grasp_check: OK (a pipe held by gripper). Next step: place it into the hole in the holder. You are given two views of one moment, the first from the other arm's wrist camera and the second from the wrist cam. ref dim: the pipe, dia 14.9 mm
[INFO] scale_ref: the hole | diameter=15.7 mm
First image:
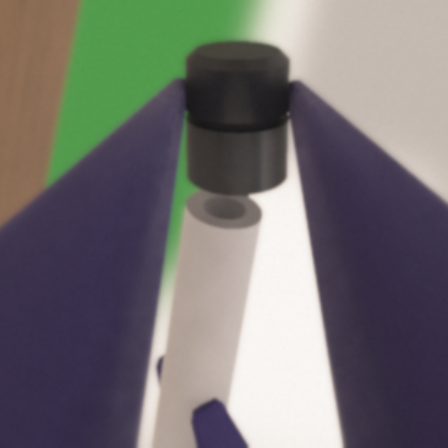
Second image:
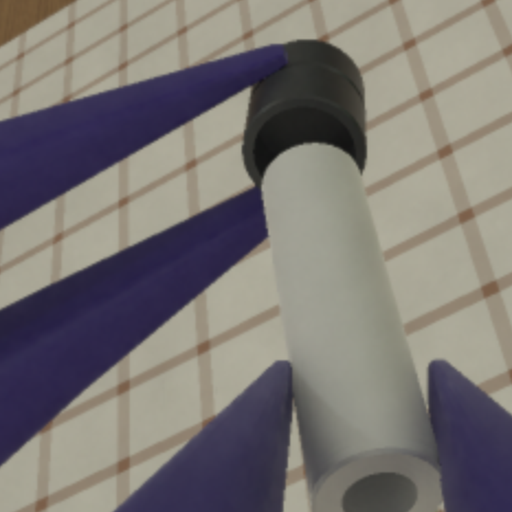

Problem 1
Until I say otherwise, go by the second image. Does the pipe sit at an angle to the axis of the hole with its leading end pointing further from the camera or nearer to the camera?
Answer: Nearer

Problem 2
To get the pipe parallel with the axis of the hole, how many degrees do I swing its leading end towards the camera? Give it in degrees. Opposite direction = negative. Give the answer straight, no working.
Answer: -5

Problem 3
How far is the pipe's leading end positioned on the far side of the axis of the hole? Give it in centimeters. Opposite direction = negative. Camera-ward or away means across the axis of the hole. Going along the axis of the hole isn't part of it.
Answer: 0.19

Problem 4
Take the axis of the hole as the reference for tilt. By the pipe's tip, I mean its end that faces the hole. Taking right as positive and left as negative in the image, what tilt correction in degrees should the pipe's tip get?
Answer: 8°
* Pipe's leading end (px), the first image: x=224, y=207
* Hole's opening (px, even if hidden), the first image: x=237, y=175
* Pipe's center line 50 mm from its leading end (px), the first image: x=190, y=416
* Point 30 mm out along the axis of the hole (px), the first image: x=236, y=318
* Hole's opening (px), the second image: x=304, y=154
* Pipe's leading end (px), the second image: x=311, y=186
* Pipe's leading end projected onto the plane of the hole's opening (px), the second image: x=312, y=165
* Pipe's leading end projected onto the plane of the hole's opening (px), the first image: x=224, y=175

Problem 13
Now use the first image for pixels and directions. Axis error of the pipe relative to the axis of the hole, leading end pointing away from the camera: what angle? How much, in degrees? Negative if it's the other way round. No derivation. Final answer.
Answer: -5
